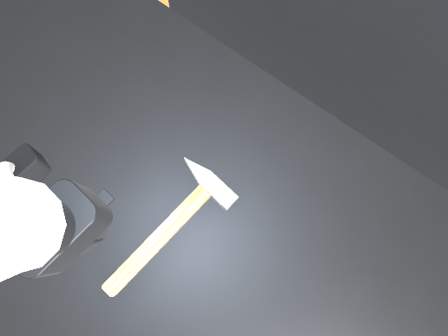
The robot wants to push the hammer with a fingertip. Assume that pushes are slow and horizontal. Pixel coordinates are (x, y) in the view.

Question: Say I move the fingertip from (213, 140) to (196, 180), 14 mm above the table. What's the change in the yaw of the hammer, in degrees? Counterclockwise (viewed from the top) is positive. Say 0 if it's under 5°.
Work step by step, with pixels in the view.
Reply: In the view, it goes mostly down.
The center of mass is at (206, 192).
The push's line passes left of the center of mass.
Pushing down, left of the center of mass, turns it counterclockwise.
Answer: 22
